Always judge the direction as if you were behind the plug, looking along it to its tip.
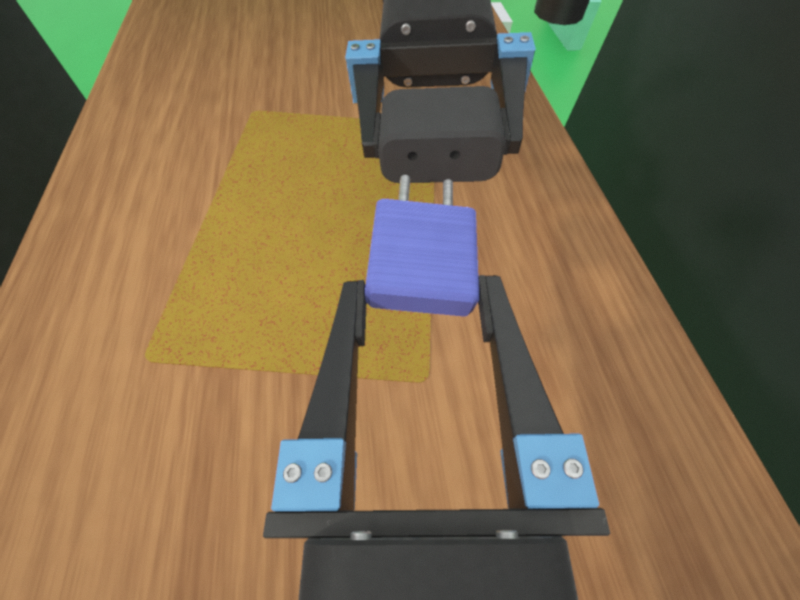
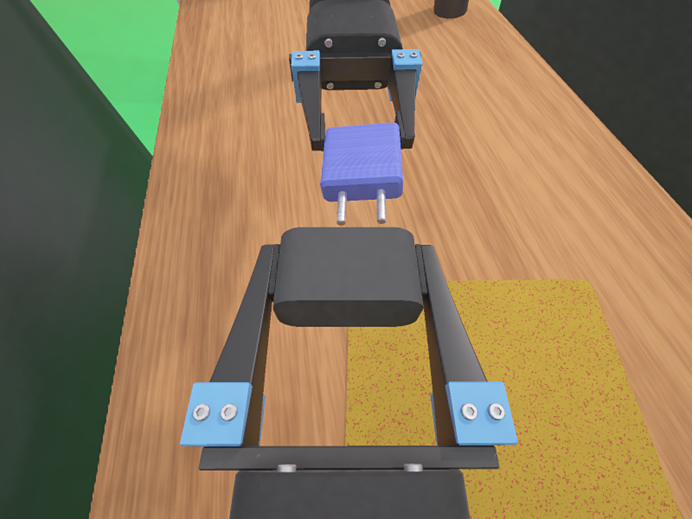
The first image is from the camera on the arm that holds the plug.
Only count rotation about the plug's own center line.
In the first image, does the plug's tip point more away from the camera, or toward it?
away
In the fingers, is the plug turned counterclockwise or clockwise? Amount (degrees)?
clockwise, 7 deg
